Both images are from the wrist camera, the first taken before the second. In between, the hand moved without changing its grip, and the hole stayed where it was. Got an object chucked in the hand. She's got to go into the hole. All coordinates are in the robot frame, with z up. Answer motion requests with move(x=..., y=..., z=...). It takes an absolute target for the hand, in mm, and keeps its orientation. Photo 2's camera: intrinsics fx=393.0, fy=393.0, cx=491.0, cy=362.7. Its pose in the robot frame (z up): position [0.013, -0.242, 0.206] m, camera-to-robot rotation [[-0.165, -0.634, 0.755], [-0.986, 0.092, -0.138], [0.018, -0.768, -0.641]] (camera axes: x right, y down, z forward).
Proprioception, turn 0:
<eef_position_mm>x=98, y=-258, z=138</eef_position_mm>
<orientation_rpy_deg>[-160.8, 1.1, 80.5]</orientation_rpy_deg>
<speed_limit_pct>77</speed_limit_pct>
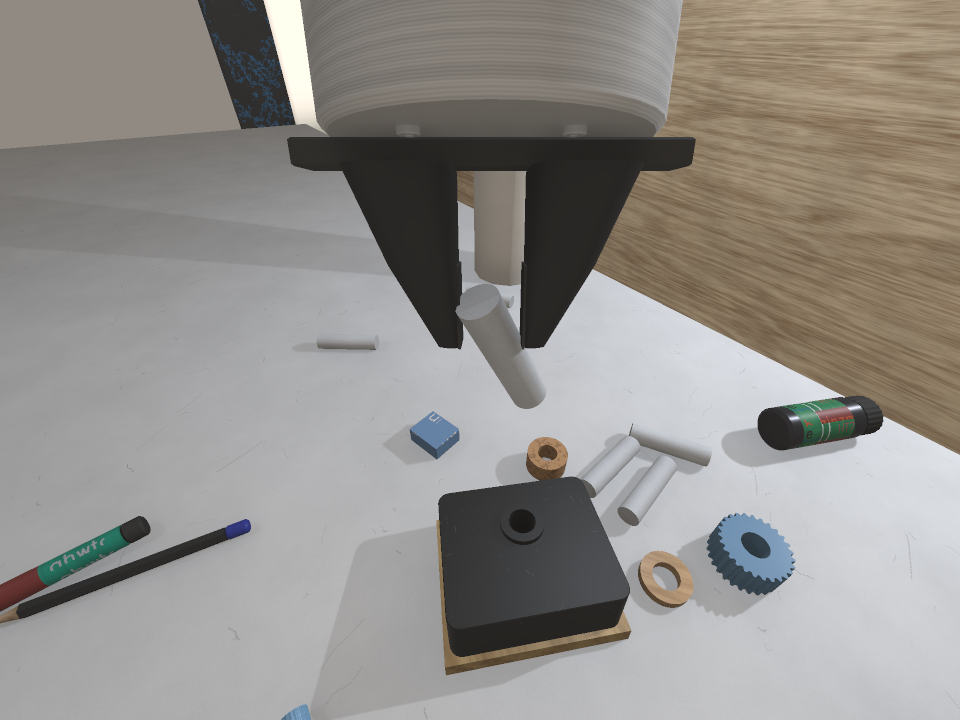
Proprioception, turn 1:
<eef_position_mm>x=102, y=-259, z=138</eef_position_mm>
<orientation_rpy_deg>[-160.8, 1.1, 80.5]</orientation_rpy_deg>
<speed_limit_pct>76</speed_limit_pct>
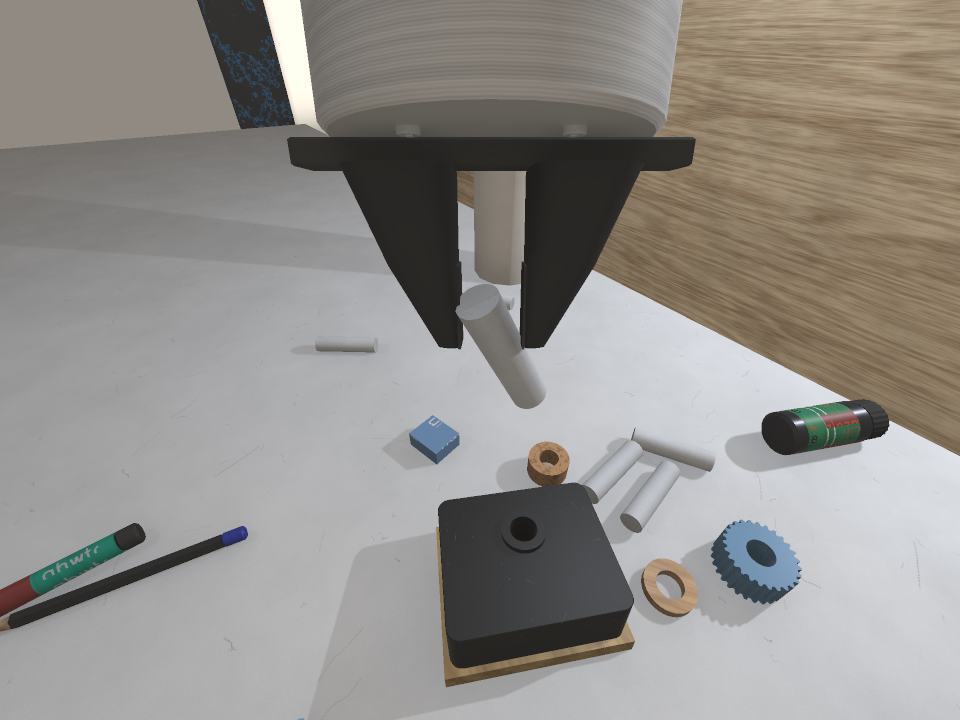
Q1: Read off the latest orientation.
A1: [-160.8, 1.1, 80.5]

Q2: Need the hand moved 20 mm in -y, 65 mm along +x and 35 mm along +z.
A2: move(x=167, y=-279, z=173)
